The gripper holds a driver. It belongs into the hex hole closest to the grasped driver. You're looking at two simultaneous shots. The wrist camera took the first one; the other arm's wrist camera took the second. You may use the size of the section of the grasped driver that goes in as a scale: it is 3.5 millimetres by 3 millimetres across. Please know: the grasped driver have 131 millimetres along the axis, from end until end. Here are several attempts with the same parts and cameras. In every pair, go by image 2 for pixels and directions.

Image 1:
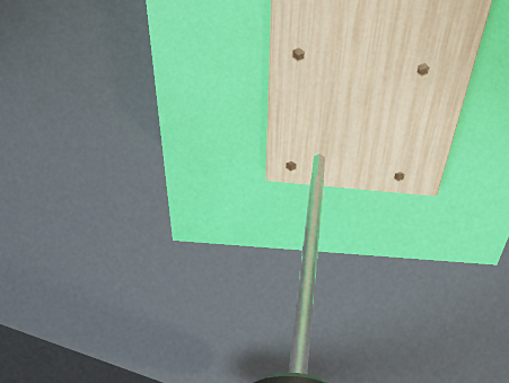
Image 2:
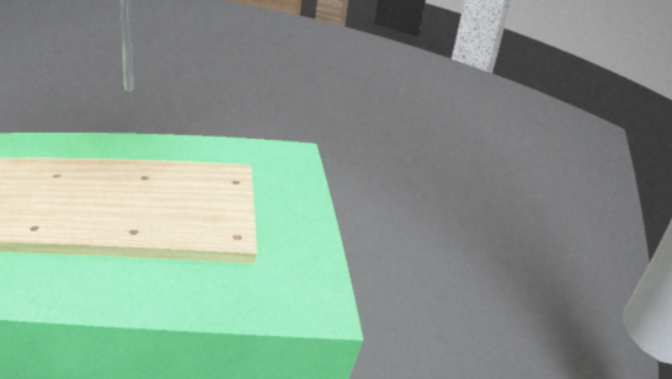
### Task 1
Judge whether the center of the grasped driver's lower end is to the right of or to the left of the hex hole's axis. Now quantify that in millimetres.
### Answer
Right, 0.6 mm
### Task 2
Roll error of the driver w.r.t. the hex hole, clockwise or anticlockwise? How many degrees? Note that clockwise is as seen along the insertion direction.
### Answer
Anticlockwise, 3.8°
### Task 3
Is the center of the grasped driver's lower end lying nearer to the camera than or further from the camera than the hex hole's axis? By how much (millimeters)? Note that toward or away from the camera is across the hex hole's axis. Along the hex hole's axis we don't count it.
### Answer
Further, 6.6 mm
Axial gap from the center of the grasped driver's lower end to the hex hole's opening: 60.8 mm

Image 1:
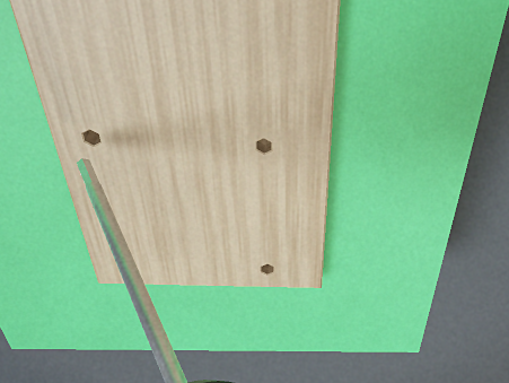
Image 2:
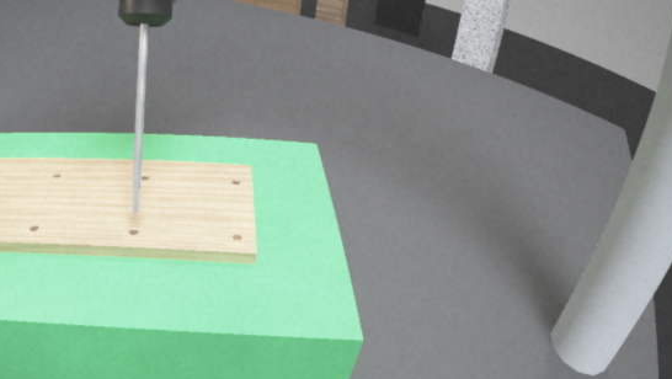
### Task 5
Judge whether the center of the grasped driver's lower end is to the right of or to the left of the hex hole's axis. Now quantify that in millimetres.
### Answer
Right, 1.2 mm
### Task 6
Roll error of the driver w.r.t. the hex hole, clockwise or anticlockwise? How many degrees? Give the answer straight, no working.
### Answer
Anticlockwise, 2.6°
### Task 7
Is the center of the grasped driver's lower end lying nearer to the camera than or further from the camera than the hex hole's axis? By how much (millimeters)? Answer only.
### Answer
Nearer, 0.1 mm
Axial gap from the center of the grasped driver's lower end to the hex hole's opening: 9.4 mm

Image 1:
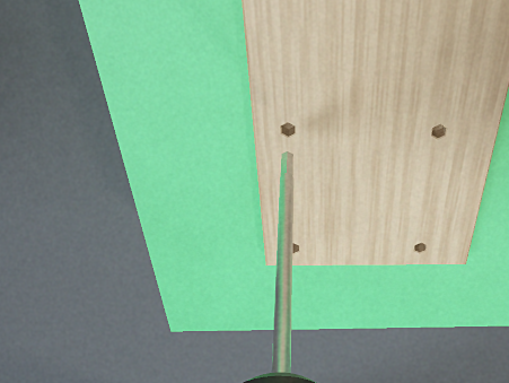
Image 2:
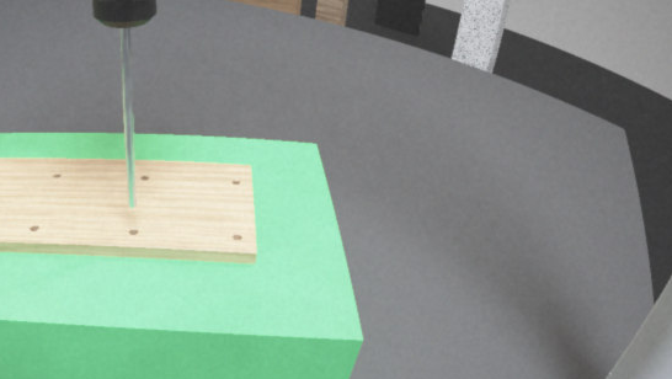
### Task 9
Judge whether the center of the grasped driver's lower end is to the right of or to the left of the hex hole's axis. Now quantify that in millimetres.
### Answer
0.0 mm
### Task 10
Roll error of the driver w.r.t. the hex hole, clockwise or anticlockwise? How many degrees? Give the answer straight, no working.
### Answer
0.0°
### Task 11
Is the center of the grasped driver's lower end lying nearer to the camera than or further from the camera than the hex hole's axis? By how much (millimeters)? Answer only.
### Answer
0.0 mm
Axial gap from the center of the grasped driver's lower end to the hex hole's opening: 12.9 mm
